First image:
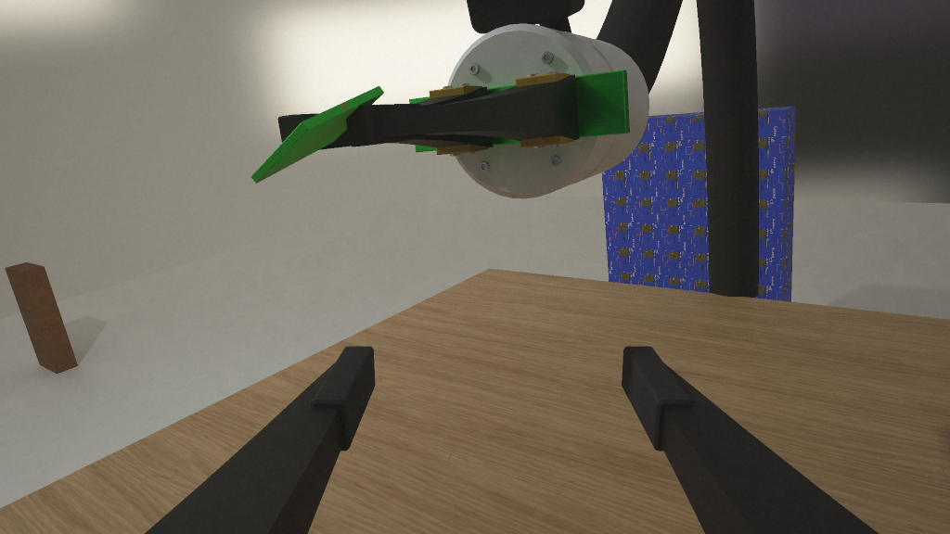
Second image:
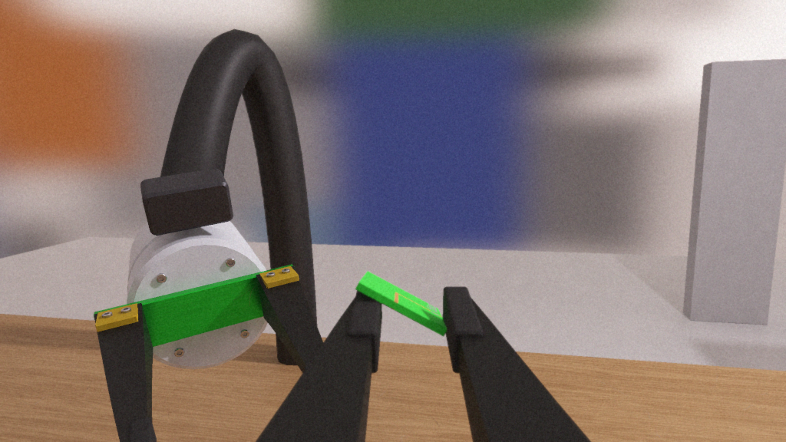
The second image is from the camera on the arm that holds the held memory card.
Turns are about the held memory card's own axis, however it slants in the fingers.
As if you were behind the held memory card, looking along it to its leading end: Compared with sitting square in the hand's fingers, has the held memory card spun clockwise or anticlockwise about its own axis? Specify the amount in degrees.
clockwise, 28 degrees
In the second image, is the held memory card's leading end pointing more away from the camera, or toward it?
away
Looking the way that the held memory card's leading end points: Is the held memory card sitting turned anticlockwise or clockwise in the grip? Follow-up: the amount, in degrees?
clockwise, 28 degrees
